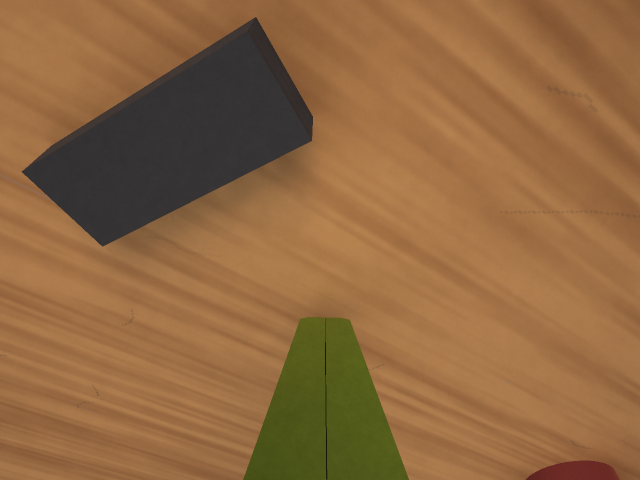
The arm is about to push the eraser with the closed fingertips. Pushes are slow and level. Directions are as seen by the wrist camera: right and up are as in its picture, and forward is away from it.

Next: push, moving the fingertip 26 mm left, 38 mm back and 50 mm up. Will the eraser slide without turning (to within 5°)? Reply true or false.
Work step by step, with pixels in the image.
The push goes from (324, 328) to (185, 97).
In the image, it goes mostly up.
The center of mass is at (171, 143).
The push's line passes right of the center of mass.
Pushing up, right of the center of mass, turns it counterclockwise.
Answer: false
